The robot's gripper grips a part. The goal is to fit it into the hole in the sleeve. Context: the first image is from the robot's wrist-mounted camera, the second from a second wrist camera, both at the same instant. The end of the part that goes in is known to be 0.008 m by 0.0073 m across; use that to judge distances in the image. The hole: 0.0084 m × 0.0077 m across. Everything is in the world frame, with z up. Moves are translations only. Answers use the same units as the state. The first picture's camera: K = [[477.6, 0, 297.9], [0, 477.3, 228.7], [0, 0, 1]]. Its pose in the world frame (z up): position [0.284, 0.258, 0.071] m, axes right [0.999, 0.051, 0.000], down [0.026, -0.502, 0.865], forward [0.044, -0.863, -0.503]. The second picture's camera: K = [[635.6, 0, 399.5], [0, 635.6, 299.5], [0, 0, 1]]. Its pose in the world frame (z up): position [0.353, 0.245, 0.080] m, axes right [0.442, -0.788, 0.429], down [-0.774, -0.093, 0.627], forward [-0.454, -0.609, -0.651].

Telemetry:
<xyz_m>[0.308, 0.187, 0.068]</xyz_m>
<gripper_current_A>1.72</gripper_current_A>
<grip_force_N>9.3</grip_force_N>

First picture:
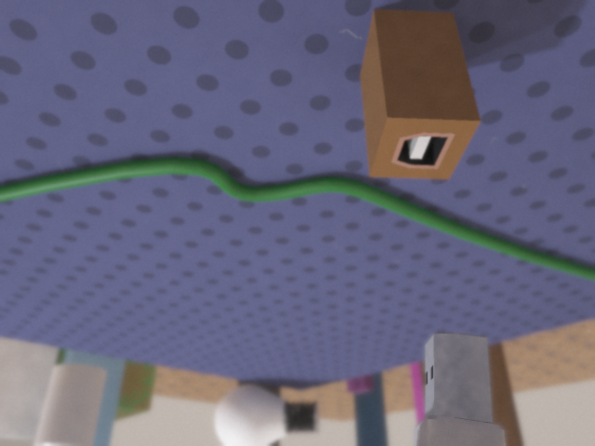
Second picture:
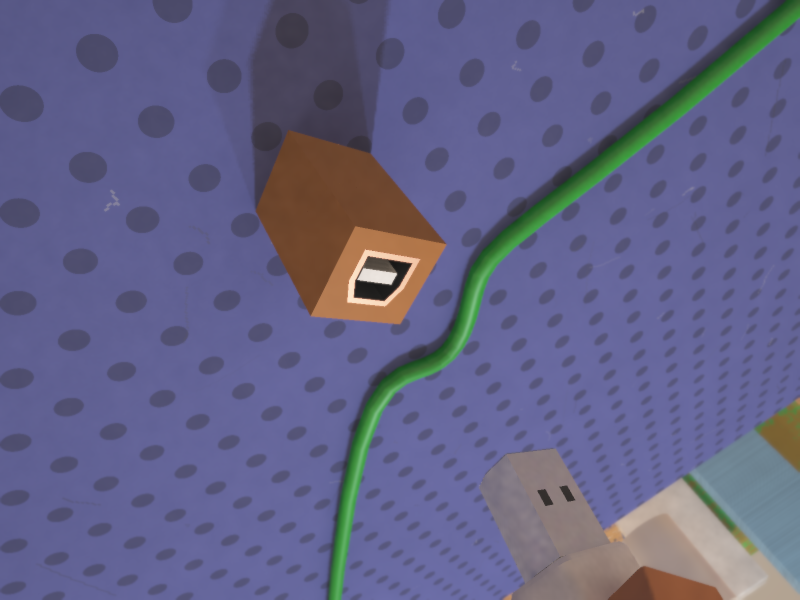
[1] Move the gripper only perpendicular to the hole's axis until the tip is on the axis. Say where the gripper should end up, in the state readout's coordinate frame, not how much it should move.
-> [0.308, 0.188, 0.068]

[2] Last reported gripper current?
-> 1.72 A
